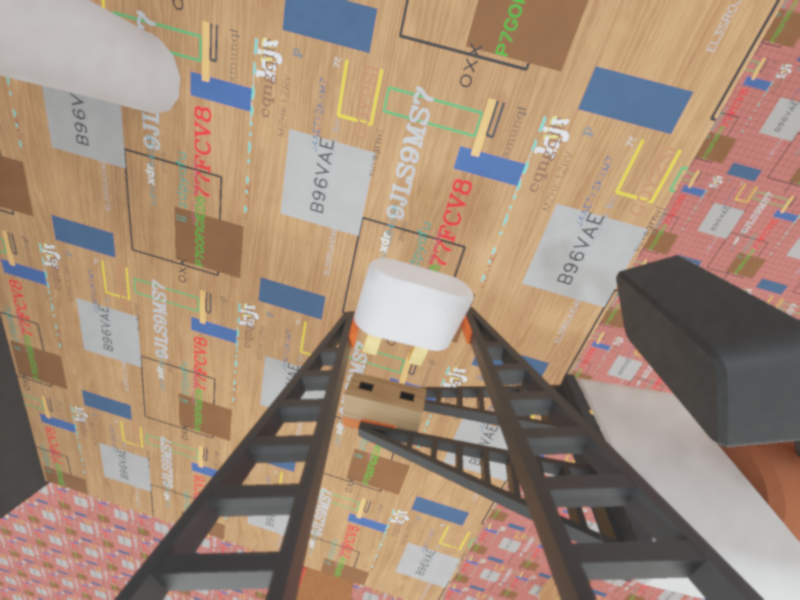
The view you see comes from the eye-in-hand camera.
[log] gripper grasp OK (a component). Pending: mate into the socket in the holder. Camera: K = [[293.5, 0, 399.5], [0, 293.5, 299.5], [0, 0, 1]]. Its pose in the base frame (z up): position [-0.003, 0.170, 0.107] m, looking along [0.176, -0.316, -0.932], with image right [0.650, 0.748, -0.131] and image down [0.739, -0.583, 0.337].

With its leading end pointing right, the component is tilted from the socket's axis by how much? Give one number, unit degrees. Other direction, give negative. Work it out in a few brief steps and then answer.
Leading end at [391, 356]
30 mm back along its center line: [412, 305]
If it were straight, that would be at [400, 302]
The difference has a component of 12.3 px right
At about 2.39 px/mm, that's 12.3 / 2.39 = 5.1 mm
Its tail end leans asin(5.1 / 30) = 10° that way, so its leading end points left
Answer: -10

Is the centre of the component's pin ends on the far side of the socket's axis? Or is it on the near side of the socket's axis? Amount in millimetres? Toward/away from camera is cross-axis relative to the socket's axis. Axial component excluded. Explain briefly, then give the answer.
Leading end at [391, 356], socket at [386, 391]
Gap along the axis ≈ 25.6 mm
Pushed straight in, it lands at [385, 394]
Its miss has a component of 3.2 px to the near side
Scale that way ≈ 1.5 px/mm
Offset = 3.2 / 1.5 = 2.1 mm
Answer: Near side, 2.1 mm

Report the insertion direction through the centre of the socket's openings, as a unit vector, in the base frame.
[0.63, -0.76, -0.16]

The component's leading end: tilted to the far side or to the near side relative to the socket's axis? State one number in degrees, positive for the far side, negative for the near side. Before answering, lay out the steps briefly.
If it were straight, the component would be seen about 49° from end-on
It's seen about 49° from end-on
Its tail end leans 49 - 49 = 0°
Answer: 0

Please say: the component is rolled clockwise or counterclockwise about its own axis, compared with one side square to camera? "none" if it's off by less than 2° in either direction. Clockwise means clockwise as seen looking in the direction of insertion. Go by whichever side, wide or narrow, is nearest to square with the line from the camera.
Counterclockwise

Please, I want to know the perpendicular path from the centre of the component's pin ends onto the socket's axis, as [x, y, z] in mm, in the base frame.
[-0.2, 0.3, -2.1]

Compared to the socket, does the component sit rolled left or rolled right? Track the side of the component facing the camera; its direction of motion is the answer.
Right

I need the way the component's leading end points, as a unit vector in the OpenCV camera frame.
[-0.30, 0.81, 0.51]

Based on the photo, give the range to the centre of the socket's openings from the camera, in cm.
16.0 cm

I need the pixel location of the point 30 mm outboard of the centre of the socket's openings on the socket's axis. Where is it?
[393, 346]

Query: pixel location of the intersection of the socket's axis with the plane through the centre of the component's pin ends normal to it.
[392, 353]
